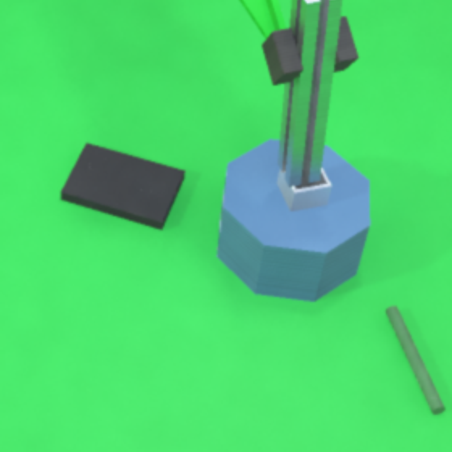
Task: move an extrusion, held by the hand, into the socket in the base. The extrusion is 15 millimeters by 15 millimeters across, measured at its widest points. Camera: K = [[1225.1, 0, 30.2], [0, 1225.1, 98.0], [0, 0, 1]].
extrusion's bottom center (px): [298, 172]
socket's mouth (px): [306, 174]
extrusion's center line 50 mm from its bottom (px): [306, 96]
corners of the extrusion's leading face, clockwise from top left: [277, 164], [308, 157], [320, 180], [289, 187]
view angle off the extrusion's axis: 41°
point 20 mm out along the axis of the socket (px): [312, 145]
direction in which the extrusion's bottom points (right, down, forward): [0.09, 0.70, 0.71]
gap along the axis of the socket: 2.3 mm
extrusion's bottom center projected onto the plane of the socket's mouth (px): [298, 175]

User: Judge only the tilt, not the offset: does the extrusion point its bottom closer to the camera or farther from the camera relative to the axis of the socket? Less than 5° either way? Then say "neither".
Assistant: neither

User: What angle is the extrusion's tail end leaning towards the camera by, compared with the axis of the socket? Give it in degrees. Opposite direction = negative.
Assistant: 2

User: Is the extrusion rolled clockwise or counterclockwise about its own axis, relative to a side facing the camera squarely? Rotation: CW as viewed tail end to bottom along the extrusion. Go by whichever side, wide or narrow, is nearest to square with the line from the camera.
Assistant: counterclockwise

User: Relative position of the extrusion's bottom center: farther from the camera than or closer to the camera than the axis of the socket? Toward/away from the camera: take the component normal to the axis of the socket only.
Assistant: closer

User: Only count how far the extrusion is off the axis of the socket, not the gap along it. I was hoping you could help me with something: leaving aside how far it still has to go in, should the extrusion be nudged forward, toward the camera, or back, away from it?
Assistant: back

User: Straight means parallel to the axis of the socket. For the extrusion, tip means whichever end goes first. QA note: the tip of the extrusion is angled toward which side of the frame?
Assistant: Right

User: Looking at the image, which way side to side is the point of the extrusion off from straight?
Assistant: Right

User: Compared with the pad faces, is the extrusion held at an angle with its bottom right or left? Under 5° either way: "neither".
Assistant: neither

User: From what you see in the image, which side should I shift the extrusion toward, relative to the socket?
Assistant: The right
